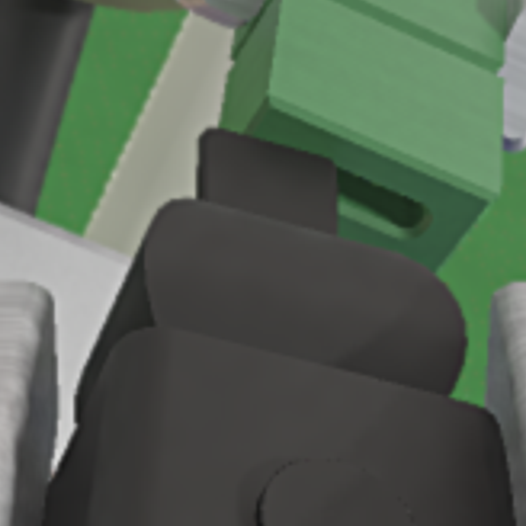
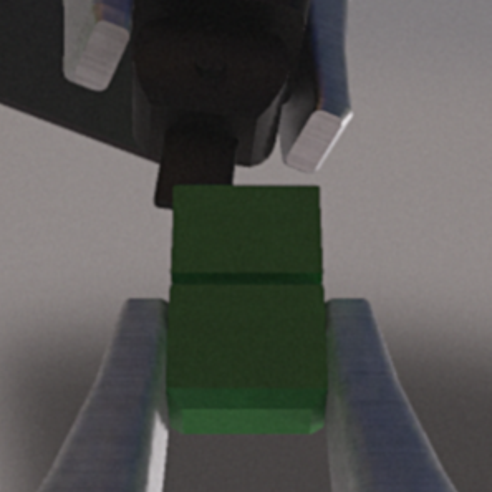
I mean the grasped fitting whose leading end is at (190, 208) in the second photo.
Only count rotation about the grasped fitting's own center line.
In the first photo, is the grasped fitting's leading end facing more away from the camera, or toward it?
Away
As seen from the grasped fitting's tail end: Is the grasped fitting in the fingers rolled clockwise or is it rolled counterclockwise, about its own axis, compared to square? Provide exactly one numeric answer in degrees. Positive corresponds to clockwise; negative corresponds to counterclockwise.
20
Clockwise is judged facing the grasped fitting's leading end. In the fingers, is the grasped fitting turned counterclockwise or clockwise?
Counterclockwise
